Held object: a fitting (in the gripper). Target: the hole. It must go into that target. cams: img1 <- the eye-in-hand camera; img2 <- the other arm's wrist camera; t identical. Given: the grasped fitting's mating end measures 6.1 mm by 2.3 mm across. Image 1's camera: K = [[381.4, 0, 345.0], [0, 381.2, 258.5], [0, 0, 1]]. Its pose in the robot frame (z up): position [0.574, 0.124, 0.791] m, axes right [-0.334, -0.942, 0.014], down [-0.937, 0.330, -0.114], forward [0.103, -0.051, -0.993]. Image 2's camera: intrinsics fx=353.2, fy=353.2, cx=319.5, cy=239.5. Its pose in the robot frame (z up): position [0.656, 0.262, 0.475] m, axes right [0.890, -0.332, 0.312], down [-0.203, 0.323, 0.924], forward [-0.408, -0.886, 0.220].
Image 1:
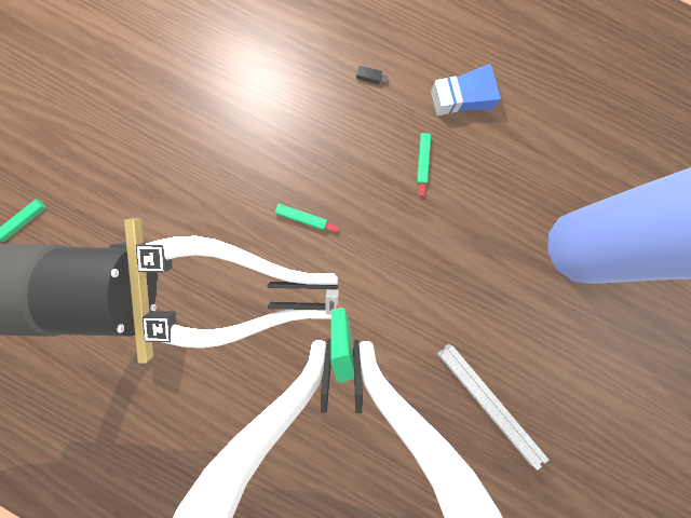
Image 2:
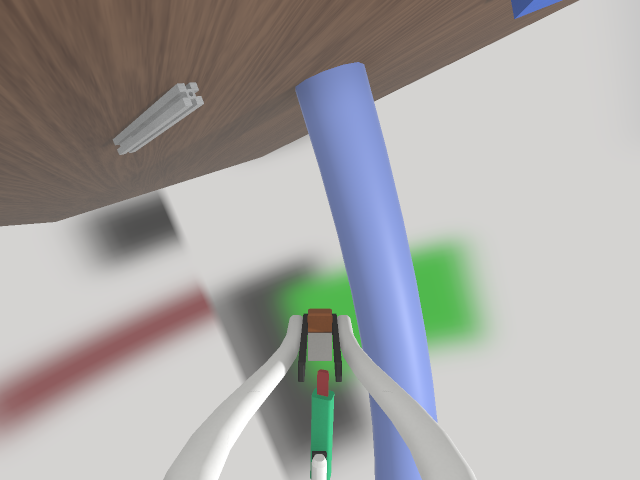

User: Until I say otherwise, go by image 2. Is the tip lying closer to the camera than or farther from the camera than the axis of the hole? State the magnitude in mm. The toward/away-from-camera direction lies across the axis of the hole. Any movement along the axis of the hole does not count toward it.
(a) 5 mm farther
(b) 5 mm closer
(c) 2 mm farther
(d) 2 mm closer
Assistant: a
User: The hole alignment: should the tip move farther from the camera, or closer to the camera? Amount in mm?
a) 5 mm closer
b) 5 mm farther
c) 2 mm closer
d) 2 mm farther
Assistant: a
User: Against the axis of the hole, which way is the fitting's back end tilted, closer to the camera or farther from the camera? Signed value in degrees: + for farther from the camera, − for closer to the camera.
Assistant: 2
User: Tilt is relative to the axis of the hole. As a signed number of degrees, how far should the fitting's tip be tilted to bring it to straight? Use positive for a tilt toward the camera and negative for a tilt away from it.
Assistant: -2°
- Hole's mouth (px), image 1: [331, 305]
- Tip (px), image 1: [339, 308]
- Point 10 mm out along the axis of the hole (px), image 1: [331, 311]
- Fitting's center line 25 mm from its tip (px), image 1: [340, 326]
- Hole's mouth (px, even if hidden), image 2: [319, 357]
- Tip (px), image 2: [323, 371]
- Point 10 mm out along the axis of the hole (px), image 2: [319, 375]
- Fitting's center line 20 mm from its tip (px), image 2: [322, 404]
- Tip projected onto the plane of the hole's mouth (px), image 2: [323, 351]
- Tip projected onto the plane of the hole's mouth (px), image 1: [340, 302]
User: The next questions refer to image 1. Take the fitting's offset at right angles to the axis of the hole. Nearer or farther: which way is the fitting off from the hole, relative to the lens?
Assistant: Nearer
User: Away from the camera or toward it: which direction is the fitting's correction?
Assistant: Away from the camera.
